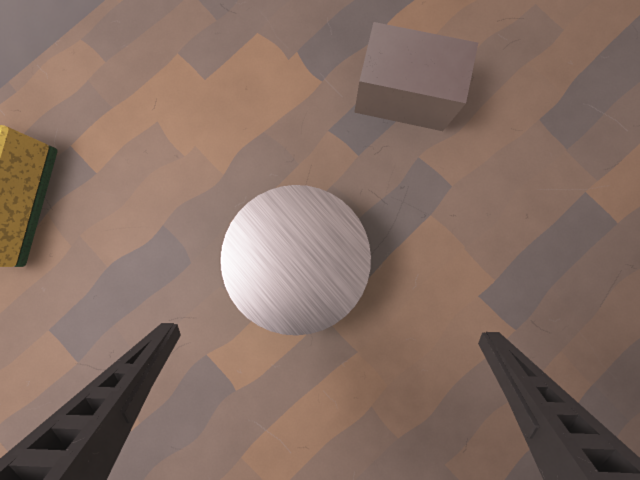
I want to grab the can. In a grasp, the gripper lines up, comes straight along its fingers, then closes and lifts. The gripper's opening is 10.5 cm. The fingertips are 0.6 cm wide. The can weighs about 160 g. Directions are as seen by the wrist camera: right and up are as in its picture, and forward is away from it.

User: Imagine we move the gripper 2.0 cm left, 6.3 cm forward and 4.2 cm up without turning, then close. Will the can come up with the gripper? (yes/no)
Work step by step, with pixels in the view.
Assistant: Open fingertips: (194, 221) and (383, 224)
Their height above the table: 4.1 cm
Way in: clear.
Between the pads: nothing. They close 0.5 cm short of it.
Answer: no

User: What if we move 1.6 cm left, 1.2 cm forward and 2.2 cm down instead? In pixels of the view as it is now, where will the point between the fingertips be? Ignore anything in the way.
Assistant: (286, 380)

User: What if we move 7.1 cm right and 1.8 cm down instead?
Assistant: (529, 383)
